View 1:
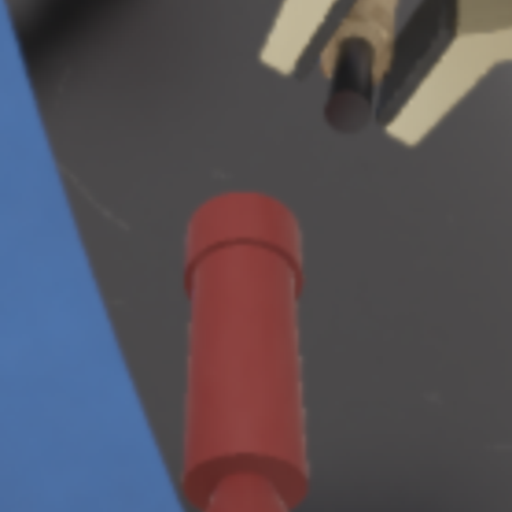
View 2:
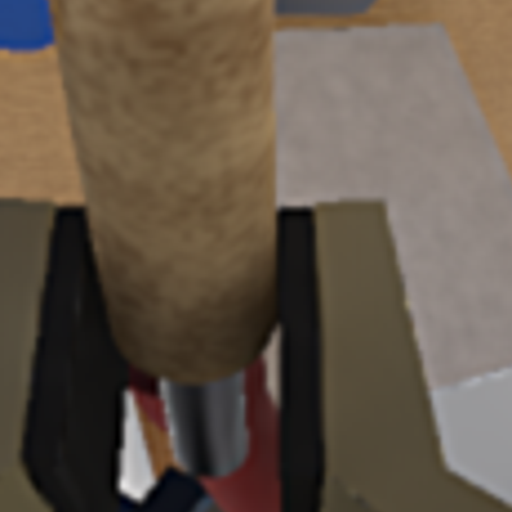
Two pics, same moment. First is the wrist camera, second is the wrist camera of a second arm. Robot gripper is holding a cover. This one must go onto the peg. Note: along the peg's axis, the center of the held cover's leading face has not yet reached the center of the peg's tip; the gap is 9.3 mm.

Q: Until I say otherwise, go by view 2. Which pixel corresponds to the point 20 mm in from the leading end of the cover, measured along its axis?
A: [227, 425]
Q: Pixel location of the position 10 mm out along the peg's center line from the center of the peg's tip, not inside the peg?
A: [216, 496]
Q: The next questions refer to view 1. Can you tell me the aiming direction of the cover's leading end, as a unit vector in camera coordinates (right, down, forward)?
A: [-0.04, -0.59, 0.81]
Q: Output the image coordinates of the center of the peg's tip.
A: [347, 112]
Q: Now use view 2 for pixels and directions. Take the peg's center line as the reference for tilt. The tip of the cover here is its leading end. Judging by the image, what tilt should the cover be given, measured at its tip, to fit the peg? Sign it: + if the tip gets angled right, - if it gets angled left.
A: 12°
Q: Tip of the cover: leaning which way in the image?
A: Left
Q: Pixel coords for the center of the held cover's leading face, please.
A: [177, 337]
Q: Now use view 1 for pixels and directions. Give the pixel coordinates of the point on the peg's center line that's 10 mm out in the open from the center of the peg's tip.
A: [342, 150]
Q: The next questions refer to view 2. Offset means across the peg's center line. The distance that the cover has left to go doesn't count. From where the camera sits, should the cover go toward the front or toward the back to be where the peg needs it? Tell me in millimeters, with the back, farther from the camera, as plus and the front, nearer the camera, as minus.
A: -18 mm
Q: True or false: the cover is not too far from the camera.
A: False
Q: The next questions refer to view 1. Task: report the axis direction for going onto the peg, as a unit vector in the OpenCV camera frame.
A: [0.12, -0.48, 0.87]
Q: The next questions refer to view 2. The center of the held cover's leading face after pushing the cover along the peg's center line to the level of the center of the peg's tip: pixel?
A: [170, 283]
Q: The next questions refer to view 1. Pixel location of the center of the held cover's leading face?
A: [243, 235]
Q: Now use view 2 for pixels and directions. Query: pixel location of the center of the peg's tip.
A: [210, 447]
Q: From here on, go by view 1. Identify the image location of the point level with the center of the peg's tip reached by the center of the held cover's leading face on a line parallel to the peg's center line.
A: [254, 196]
